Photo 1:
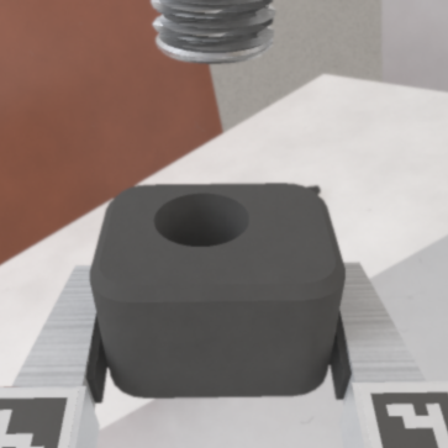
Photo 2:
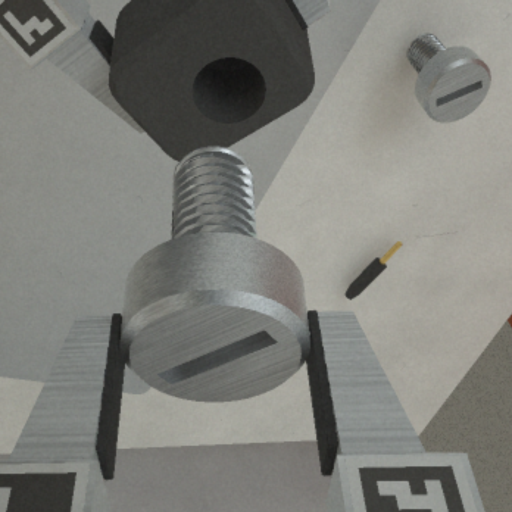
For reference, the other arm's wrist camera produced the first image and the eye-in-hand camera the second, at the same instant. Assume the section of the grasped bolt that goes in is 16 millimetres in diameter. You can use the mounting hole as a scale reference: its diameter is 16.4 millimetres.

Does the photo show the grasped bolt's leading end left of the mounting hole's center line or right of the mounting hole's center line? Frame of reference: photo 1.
right

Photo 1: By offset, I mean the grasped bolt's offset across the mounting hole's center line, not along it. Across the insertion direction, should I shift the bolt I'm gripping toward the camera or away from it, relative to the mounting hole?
I should shift it away from the camera.

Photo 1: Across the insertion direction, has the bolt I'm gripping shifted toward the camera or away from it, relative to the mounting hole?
It has shifted toward the camera.
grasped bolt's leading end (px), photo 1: (214,44)
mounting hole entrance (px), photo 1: (201,218)
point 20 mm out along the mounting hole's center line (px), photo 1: (197,104)
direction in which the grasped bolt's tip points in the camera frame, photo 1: [0.00, 0.74, 0.67]
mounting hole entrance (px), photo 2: (229,92)
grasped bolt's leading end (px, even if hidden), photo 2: (213,177)
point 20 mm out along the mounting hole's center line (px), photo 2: (231,150)
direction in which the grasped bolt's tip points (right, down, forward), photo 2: [-0.01, -0.82, 0.57]
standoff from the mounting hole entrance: 29.4 mm
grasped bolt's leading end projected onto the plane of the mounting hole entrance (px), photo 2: (211,88)
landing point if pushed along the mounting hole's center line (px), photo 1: (217,228)
